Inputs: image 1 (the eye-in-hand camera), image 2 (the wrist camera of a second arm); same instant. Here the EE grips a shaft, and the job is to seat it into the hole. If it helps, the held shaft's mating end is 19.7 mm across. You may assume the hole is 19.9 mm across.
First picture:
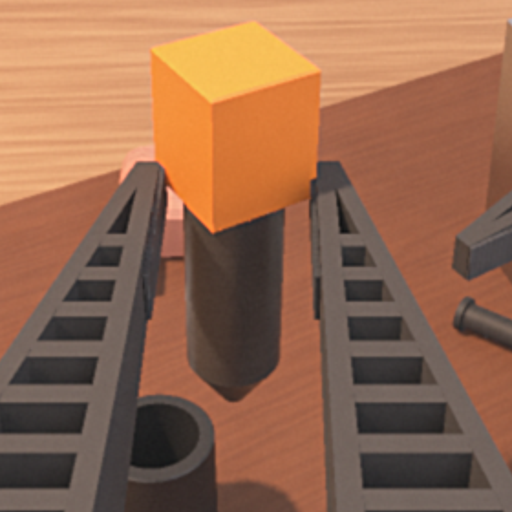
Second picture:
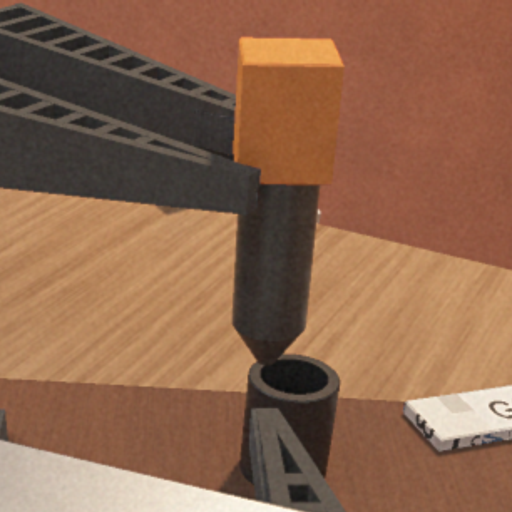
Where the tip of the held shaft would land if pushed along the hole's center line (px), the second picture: x=261, y=401
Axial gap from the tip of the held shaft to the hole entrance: 13.1 mm
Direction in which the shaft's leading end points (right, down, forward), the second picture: [-0.01, 0.84, 0.55]
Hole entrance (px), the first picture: x=154, y=435
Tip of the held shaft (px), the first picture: x=233, y=394
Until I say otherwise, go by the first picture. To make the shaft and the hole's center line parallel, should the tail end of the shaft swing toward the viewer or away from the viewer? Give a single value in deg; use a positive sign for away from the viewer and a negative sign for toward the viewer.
1
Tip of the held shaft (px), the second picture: x=265, y=360
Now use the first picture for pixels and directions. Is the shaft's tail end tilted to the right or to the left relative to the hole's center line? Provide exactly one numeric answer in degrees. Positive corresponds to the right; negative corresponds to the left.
1
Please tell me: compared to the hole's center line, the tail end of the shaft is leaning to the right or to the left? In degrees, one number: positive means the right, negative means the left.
1
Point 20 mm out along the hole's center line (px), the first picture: x=149, y=367
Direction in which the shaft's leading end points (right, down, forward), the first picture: [-0.02, 0.84, 0.54]
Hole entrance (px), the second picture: x=294, y=376
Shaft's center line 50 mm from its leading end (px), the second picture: x=279, y=184
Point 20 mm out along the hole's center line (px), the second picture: x=302, y=314
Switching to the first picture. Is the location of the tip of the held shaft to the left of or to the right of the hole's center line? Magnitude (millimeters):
Right, 17.5 mm
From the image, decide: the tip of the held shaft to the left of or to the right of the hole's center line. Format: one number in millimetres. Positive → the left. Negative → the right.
-17.5
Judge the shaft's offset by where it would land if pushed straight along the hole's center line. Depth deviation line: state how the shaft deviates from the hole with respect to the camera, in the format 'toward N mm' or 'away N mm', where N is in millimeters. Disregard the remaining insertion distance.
toward 2.7 mm
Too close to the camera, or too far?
Too close.
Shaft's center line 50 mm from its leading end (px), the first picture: x=234, y=204
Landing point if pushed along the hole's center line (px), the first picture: x=234, y=438
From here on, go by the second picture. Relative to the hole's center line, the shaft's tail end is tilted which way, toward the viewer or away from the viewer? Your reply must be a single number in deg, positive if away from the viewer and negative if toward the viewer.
-1
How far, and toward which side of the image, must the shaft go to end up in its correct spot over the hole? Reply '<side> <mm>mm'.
right 8.3mm
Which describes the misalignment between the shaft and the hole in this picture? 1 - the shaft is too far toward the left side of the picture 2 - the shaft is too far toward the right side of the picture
1
